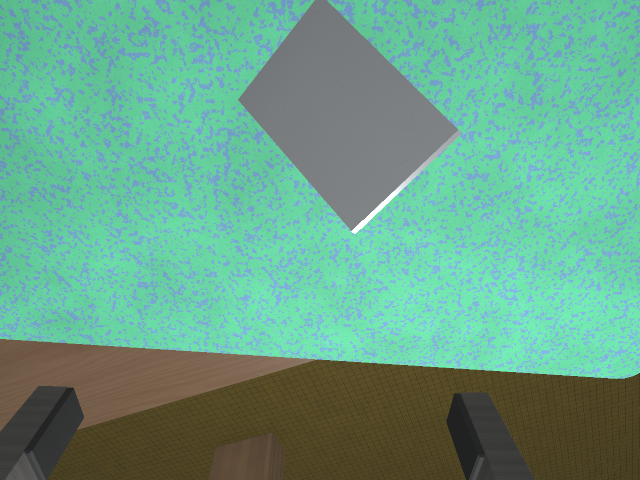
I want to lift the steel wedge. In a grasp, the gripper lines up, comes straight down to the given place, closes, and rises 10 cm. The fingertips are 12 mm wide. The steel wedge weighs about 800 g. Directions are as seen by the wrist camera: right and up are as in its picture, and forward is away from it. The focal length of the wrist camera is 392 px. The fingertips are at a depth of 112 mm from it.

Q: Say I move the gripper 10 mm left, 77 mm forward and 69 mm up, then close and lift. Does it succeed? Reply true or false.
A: false
